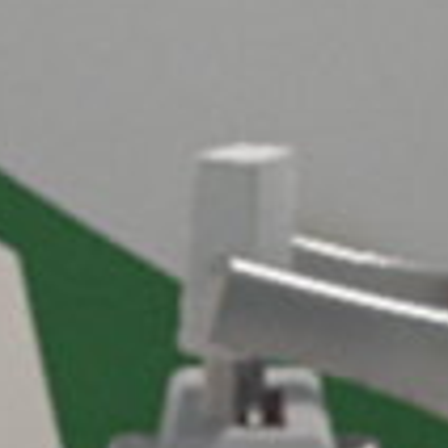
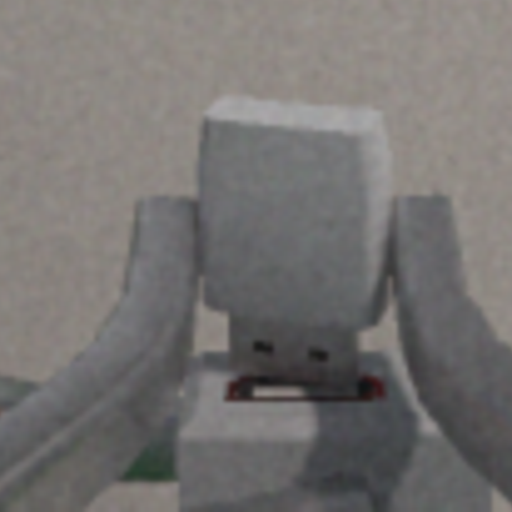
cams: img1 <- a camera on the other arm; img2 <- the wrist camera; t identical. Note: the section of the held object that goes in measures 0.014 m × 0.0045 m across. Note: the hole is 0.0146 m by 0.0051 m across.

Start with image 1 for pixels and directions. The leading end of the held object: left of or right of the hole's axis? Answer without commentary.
Left
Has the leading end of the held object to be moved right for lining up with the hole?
Yes
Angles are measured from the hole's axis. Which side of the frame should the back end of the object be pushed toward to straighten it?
Left
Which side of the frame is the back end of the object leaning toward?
Right
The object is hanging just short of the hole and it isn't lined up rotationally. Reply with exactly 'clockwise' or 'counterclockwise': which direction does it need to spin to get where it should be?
counterclockwise
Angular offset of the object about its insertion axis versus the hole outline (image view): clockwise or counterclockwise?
clockwise
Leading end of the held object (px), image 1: (231, 406)
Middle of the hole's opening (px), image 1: (253, 406)
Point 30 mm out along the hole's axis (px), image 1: (253, 176)
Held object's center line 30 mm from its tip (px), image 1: (246, 174)
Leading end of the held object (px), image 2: (297, 373)
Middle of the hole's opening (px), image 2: (305, 386)
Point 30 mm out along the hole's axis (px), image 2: (301, 142)
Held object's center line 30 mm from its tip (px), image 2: (293, 137)
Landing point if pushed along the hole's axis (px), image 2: (297, 375)
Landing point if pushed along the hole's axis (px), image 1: (231, 408)
